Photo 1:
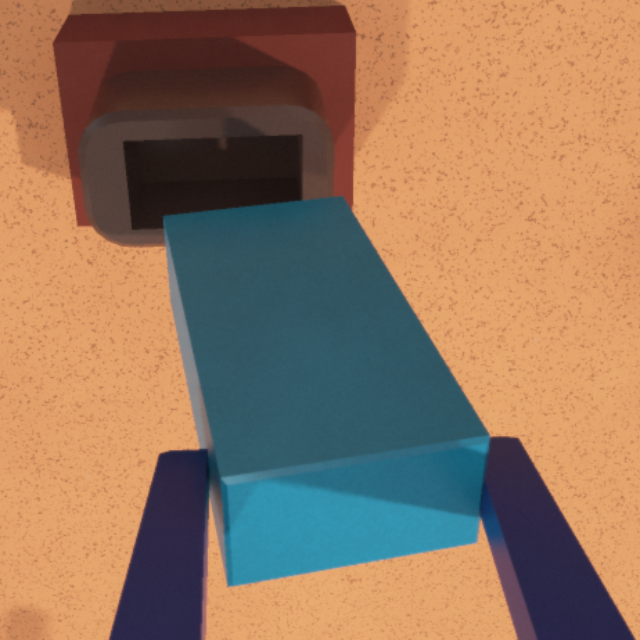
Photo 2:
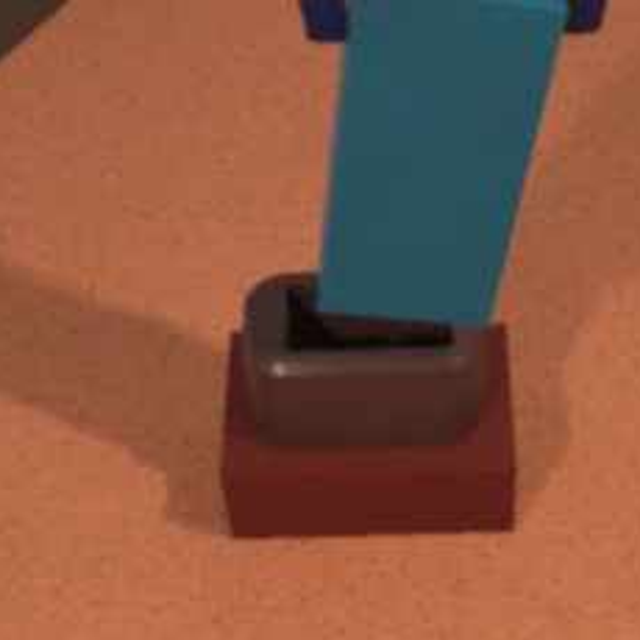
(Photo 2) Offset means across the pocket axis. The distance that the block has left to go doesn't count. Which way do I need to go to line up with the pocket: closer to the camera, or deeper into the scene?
Deeper into the scene.

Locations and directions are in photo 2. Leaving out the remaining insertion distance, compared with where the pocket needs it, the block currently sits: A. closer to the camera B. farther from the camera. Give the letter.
A

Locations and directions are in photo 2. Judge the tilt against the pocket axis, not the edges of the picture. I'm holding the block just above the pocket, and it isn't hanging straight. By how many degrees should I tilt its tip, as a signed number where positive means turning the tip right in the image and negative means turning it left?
9.3°

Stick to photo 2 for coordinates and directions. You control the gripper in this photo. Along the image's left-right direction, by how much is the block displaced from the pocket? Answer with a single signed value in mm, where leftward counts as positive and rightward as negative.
-7.9 mm
